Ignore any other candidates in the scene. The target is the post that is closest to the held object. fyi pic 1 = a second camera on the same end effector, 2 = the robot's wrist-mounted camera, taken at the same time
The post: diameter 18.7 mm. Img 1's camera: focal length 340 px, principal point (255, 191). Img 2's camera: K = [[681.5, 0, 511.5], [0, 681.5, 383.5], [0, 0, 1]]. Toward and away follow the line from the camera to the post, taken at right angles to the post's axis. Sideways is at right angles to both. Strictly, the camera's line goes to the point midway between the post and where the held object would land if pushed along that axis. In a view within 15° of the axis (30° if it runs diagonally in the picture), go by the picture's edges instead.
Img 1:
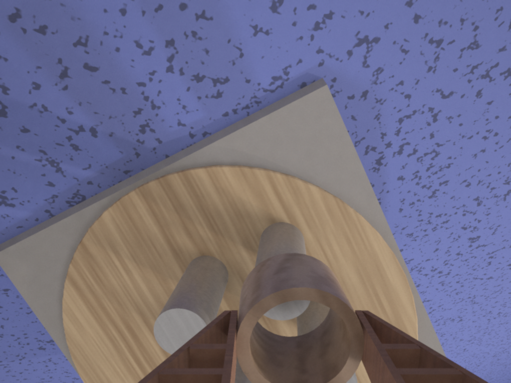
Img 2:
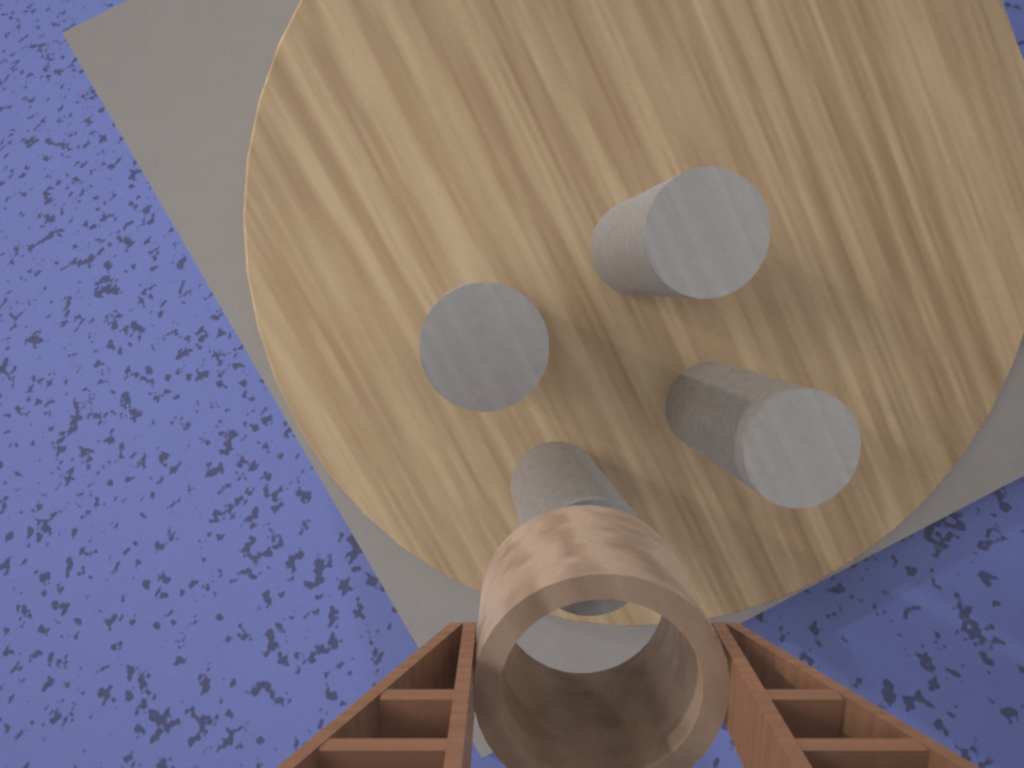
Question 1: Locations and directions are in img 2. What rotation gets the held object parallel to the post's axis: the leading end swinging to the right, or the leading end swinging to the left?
Left

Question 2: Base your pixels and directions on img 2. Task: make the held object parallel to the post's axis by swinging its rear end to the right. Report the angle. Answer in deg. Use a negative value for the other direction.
6

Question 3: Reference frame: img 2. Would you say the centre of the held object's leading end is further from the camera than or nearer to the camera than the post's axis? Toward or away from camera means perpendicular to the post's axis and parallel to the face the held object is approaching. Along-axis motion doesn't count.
Further

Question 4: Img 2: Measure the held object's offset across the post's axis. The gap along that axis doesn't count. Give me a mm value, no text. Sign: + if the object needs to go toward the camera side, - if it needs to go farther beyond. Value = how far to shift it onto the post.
1.4

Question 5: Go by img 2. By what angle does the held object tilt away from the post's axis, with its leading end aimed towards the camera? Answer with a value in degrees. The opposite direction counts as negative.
1

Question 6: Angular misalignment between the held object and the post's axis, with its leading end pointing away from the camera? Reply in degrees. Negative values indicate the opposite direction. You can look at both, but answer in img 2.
-1
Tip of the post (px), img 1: (280, 294)
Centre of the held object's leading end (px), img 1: (290, 300)
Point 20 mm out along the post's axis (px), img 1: (279, 337)
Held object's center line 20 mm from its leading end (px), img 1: (299, 346)
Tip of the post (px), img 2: (592, 558)
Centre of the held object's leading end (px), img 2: (583, 600)
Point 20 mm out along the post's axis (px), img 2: (625, 622)
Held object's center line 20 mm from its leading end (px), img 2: (601, 691)
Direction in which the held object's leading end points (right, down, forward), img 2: [0.00, -0.20, 0.98]
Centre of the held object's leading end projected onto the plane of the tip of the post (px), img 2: (573, 577)
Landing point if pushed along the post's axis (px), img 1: (290, 286)

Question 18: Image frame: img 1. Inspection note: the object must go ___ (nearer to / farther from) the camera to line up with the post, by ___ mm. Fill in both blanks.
Farther from, 2.9 mm
